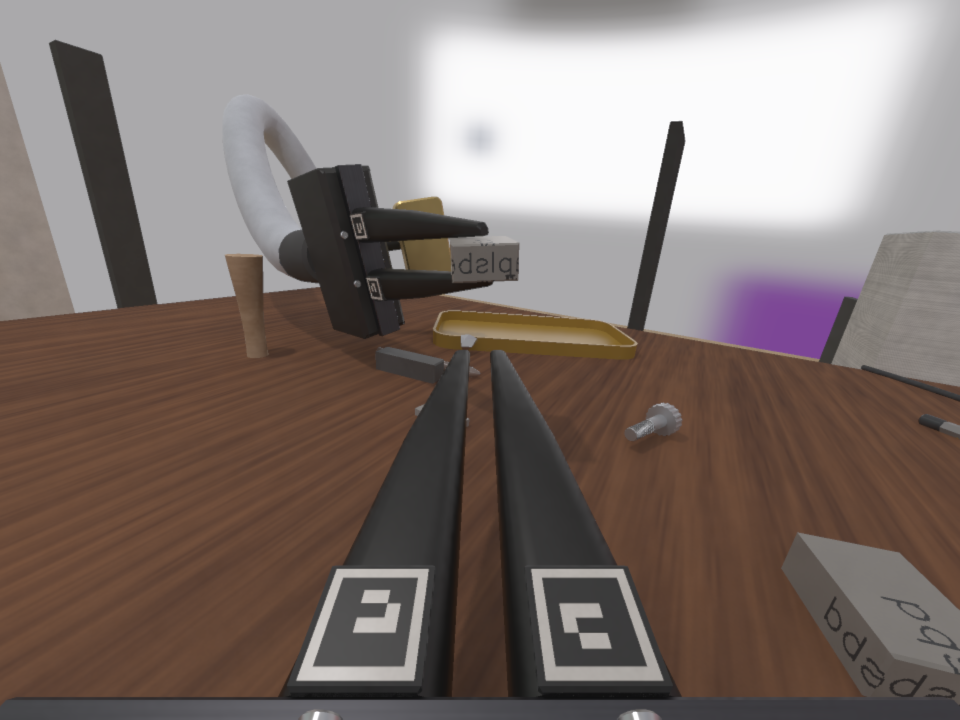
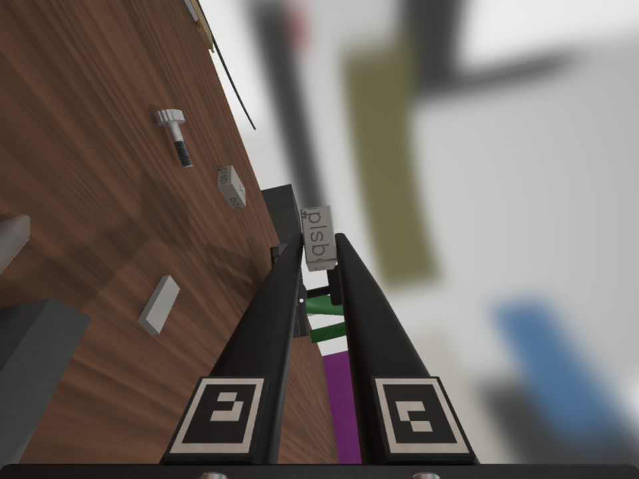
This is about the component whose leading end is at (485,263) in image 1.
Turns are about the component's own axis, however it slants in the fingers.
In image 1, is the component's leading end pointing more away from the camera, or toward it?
Toward
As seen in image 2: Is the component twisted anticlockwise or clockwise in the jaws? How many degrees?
7° anticlockwise
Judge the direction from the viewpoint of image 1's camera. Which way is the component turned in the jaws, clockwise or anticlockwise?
Clockwise
